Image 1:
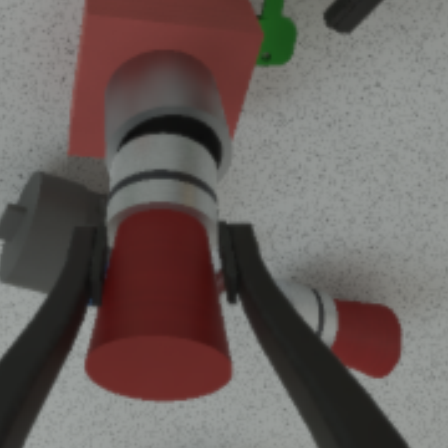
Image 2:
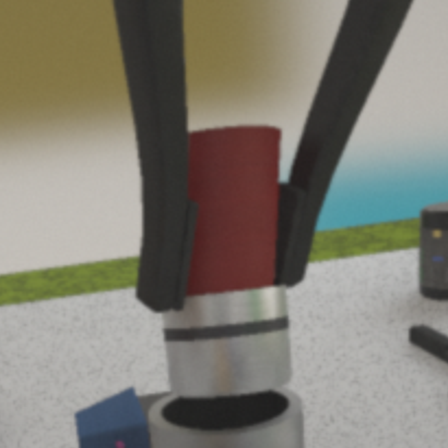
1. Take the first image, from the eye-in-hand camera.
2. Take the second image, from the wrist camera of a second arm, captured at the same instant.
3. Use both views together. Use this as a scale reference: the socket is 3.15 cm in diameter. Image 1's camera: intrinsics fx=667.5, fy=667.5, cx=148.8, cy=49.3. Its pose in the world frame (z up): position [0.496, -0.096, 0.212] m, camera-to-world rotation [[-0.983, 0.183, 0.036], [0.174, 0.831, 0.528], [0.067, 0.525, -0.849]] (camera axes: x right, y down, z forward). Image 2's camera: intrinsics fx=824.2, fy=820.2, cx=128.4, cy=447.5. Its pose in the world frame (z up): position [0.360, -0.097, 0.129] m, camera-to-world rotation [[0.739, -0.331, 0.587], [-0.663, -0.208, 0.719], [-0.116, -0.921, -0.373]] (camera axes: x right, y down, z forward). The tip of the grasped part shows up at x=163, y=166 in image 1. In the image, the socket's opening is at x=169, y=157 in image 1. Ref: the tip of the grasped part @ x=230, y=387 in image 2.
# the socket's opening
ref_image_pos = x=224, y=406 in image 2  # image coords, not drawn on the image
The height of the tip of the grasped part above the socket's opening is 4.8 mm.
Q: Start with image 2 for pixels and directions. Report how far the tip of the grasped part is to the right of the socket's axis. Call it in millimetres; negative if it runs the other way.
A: +2.0

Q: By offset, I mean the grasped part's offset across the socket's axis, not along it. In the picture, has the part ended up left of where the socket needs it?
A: No

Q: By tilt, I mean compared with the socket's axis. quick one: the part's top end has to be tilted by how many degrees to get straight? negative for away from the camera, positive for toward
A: +11°

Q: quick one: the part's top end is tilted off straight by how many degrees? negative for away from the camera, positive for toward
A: -11°

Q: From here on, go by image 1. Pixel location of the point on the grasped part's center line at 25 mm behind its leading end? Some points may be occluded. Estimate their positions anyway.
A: x=161, y=240

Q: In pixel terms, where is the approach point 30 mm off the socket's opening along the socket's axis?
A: x=180, y=231

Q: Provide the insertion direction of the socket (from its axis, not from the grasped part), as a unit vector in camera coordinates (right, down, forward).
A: [-0.07, -0.52, 0.85]

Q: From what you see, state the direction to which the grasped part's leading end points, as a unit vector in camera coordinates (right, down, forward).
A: [0.04, -0.66, 0.75]

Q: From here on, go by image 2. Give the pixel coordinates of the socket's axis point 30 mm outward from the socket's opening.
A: x=215, y=289

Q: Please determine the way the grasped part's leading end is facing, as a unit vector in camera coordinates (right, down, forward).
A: [0.11, 0.98, 0.19]

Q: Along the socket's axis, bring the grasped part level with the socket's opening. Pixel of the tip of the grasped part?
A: x=232, y=404

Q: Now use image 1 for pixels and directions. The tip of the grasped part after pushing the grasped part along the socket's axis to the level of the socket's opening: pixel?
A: x=162, y=156

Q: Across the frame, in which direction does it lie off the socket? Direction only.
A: left

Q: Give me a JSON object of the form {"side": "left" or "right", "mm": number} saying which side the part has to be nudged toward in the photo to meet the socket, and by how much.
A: {"side": "right", "mm": 2.1}

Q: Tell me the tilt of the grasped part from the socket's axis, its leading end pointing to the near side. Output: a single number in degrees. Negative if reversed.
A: +9

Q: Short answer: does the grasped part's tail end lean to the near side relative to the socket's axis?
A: No
